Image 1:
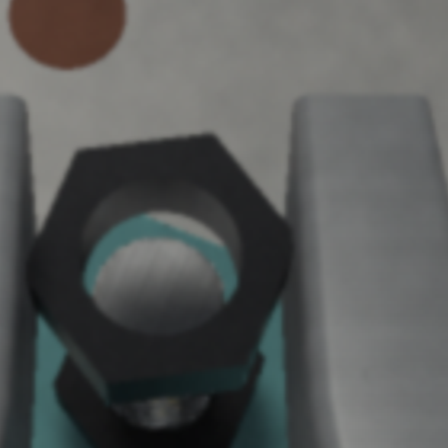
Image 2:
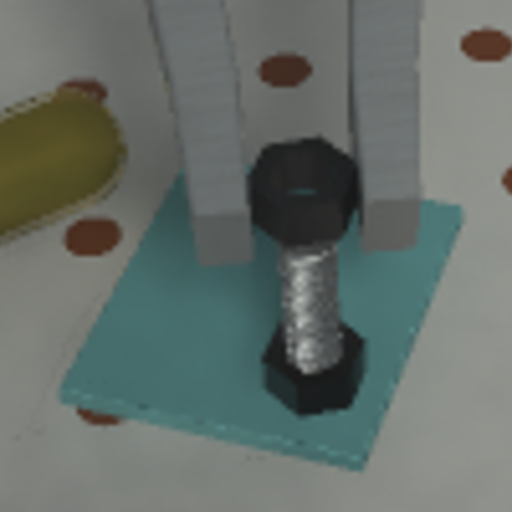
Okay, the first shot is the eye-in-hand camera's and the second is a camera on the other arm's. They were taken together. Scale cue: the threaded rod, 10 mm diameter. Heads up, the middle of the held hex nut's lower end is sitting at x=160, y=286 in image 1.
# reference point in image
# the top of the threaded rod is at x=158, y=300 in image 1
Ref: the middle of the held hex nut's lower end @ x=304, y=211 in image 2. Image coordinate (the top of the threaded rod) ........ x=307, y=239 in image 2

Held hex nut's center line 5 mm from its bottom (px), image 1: x=160, y=268
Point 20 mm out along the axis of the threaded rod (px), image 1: x=158, y=227
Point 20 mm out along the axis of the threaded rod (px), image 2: x=301, y=146
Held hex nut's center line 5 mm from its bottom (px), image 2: x=303, y=189
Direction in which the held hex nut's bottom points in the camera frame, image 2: [0.04, 0.68, 0.74]
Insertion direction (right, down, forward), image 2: [0.04, 0.68, 0.73]
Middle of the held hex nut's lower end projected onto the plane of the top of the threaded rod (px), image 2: x=306, y=237
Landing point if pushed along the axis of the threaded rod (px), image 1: x=160, y=305
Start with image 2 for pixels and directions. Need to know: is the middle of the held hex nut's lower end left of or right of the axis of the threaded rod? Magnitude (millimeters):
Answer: Left, 0.1 mm
